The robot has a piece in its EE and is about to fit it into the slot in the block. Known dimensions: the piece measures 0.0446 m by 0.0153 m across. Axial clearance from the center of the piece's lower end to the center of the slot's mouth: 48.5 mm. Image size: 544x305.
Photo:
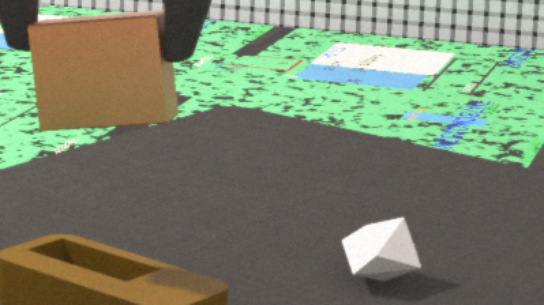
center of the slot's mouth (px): (93, 259)
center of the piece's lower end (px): (109, 123)
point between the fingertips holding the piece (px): (99, 54)
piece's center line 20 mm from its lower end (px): (102, 65)
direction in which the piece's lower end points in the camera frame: [0.11, 0.99, 0.13]
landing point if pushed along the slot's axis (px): (107, 260)
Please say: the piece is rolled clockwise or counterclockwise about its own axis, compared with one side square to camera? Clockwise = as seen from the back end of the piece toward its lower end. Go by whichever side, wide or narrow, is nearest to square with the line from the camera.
clockwise
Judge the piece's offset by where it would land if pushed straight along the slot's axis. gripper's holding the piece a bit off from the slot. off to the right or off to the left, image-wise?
to the right
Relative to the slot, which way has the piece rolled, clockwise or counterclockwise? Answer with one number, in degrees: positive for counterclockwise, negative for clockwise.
27
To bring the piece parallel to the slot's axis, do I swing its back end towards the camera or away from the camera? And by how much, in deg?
6° towards
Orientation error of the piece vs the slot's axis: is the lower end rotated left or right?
right
